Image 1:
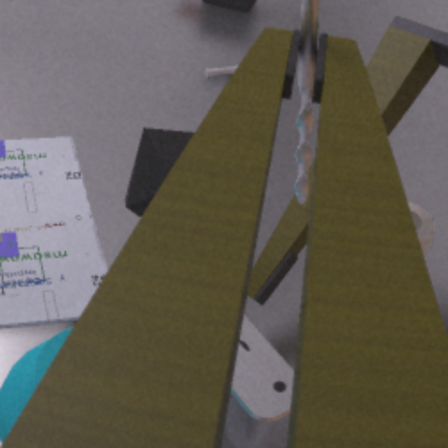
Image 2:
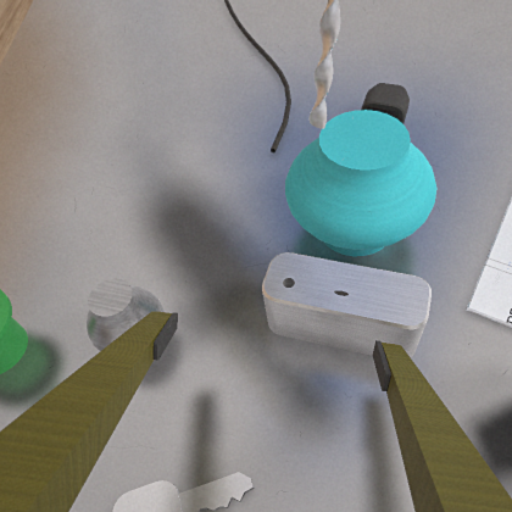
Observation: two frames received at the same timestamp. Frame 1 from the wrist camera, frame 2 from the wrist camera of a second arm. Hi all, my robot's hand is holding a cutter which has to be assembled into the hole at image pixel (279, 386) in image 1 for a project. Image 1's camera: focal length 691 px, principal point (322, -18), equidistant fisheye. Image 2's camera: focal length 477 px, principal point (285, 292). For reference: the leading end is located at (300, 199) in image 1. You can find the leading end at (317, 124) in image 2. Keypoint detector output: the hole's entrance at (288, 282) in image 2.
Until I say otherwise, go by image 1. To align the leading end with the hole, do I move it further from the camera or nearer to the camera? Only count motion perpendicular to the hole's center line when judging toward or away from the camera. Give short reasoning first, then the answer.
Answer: Image 1: leading end at (300, 199), hole at (279, 386)
Image 2: leading end at (317, 124), hole at (288, 282)
Let g be the gap along the axis, d the offset away from image 1's camera, and s the offset to the right in image 1
s ≈ -6.5 mm
In image 1 it looks 44.5 mm out along the axis: 0.58 g + 0.81 d + 0.02 s = 44.5
In image 2 it looks 33.1 mm out along the axis: 0.56 g - 0.76 d - 0.32 s = 33.1
Solving: g = 66.0 mm, d = 7.8 mm
=> Nearer
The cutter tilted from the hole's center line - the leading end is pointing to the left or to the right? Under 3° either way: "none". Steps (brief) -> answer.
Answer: Leading end at (300, 199)
50 mm back along its center line: (310, 7)
If it were straight, that would be at (343, 12)
The difference has a component of 32.8 px to the left
At about 4.88 px/mm, that's 32.8 / 4.88 = 6.7 mm
Its top leans asin(6.7 / 50) = 8° that way, so its leading end points to the right
=> Right
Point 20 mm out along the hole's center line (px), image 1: (290, 346)
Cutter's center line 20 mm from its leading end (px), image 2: (329, 27)
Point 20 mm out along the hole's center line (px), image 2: (285, 245)
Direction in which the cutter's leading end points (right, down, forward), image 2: [-0.06, 0.60, 0.80]
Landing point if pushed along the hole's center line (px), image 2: (317, 292)
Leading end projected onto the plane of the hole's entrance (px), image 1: (263, 361)
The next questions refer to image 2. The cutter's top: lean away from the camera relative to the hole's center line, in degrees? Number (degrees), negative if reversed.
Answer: 4
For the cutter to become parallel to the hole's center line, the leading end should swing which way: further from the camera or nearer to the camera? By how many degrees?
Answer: Further, 4°
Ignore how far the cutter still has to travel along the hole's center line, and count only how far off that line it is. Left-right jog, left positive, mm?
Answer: 9.3 mm
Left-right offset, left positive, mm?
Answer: -9.3 mm
